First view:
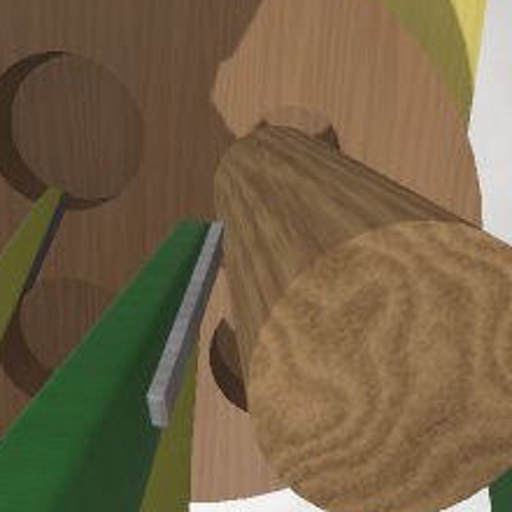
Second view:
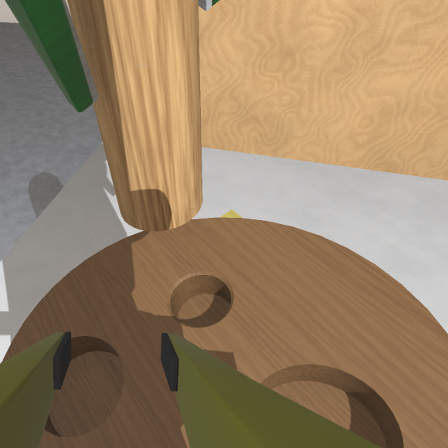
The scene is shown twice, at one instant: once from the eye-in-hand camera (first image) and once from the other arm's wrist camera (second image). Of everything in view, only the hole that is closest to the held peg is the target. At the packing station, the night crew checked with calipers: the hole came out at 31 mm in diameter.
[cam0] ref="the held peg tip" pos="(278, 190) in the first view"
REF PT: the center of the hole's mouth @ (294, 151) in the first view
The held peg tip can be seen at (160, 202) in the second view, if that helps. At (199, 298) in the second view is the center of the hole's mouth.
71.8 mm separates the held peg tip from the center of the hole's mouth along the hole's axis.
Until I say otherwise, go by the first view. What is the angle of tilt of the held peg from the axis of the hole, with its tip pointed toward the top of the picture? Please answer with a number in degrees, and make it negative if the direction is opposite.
0

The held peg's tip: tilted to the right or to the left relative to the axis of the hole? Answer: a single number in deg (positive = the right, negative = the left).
-9

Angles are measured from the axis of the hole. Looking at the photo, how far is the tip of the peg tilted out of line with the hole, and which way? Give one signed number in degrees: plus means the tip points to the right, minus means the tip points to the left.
-9°
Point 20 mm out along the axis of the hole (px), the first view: (295, 159)
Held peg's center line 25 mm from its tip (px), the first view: (295, 215)
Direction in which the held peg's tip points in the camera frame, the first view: [-0.21, -0.26, 0.94]
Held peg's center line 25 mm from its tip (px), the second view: (151, 136)
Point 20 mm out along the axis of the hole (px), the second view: (192, 276)
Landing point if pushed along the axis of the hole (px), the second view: (193, 303)
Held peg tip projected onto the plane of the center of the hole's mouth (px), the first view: (282, 152)
